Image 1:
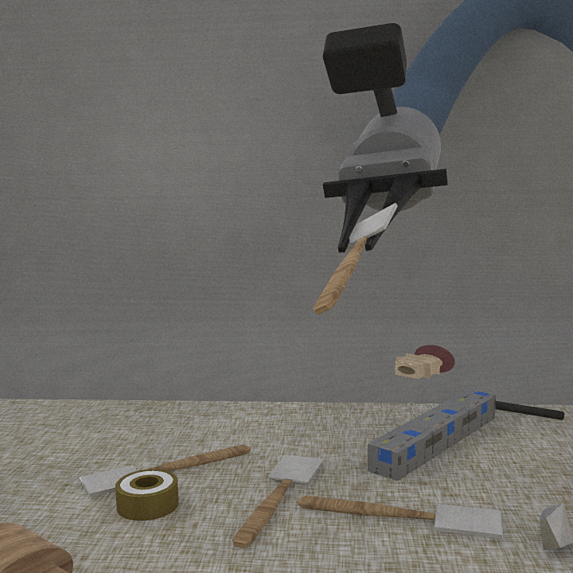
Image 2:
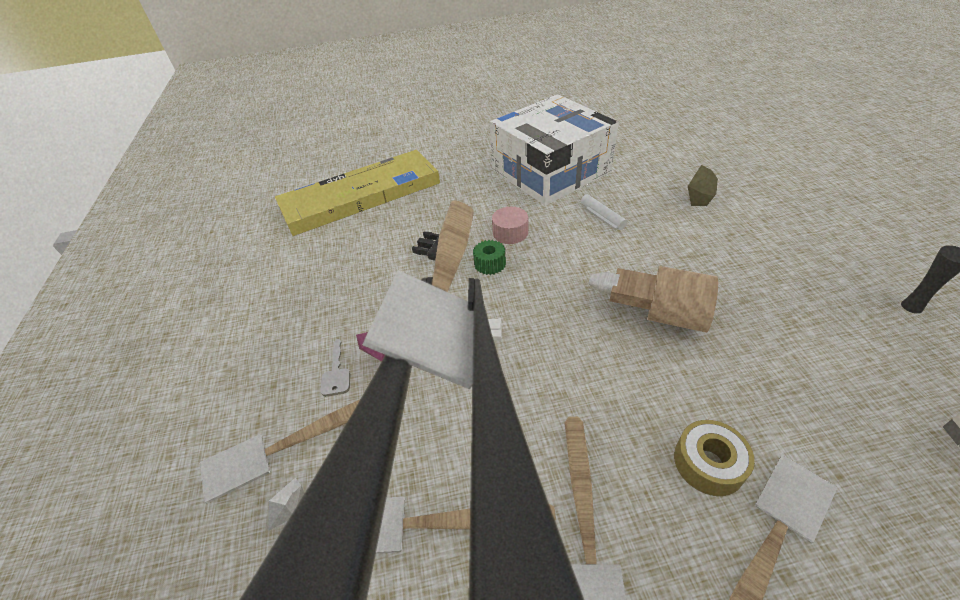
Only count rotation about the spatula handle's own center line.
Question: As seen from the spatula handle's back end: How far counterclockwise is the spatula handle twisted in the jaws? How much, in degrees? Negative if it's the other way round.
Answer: -24
